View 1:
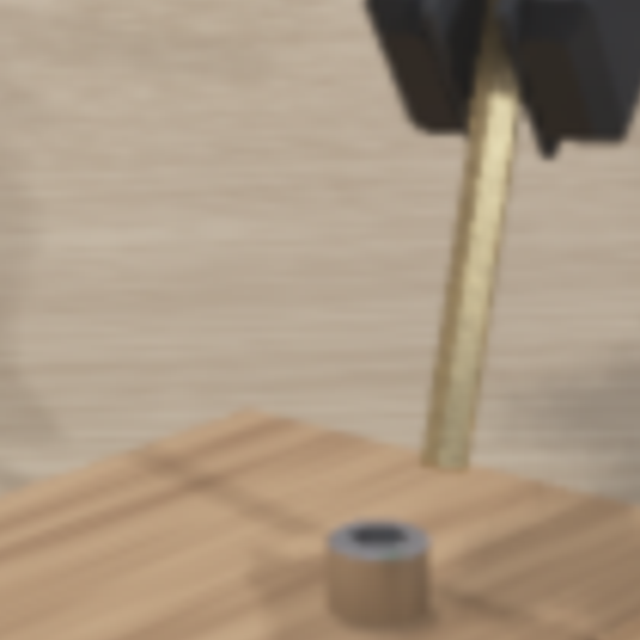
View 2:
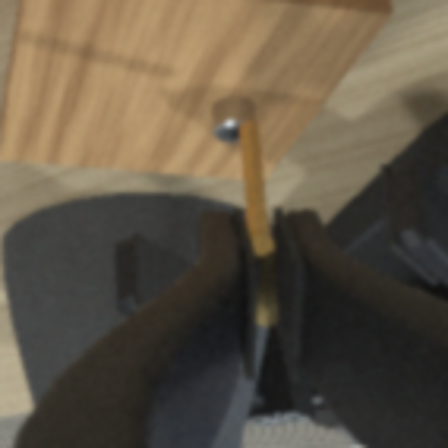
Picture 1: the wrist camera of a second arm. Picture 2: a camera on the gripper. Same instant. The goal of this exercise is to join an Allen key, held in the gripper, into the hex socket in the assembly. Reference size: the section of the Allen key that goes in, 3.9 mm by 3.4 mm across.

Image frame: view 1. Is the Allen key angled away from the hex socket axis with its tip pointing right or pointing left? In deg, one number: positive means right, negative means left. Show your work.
Tip at x=443, y=470
30 mm back along its center line: x=499, y=88
If it were straight, that would be at x=454, y=84
The difference has a component of 48.7 px right
At about 13.25 px/mm, that's 48.7 / 13.25 = 3.7 mm
Its tail end leans asin(3.7 / 30) = 7° that way, so its tip points left
Answer: -7
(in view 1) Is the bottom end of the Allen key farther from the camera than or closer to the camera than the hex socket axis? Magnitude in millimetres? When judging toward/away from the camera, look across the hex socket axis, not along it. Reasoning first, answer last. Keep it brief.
View 1: tip at x=443, y=470, hex socket at x=378, y=535
View 2: tip at x=249, y=127, hex socket at x=234, y=134
Let g be the gap along the axis, d the offset away from view 1's camera, and s the offset to the right in view 1
s ≈ 4.9 mm
In view 1 it looks 5.2 mm out along the axis: 0.94 g + 0.35 d - 0.01 s = 5.2
In view 2 it looks -1.0 mm out along the axis: 0.88 g - 0.44 d - 0.14 s = -1.0
Solving: g = 3.0 mm, d = 6.8 mm
Answer: 6.8 mm farther
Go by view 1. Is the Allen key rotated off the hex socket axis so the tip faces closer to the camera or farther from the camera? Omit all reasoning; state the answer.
Closer
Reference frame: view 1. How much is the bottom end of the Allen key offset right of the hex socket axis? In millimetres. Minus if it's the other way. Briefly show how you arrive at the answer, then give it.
Tip at x=443, y=470, hex socket at x=378, y=535
Gap along the axis ≈ 3.1 mm
Pushed straight in, it lands at x=442, y=507
Its miss has a component of 63.2 px right
Scale that way ≈ 12.89 px/mm
Offset = 63.2 / 12.89 = 4.9 mm
Answer: 4.9
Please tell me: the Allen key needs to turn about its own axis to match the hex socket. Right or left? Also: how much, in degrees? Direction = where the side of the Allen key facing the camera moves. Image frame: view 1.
Hard to tell from this view: somewhere between 35° left and 21° right. A closer look or another angle would help.
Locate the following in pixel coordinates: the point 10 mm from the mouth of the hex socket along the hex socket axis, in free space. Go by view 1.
x=380, y=410
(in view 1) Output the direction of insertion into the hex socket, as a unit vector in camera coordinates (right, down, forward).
[0.03, 0.94, 0.35]
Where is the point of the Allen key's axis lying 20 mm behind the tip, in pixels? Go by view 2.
x=256, y=208
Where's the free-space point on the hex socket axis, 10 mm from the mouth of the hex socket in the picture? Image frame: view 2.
x=237, y=183
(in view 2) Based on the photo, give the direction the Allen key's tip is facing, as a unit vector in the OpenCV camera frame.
[0.00, -0.78, 0.63]
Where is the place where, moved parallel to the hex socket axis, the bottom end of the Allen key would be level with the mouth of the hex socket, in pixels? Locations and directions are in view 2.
x=248, y=111
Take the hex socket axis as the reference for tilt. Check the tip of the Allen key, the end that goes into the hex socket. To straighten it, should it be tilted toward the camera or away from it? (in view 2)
Toward the camera
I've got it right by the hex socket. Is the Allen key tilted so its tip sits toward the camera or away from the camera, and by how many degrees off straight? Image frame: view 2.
Tip away from the camera, 21°
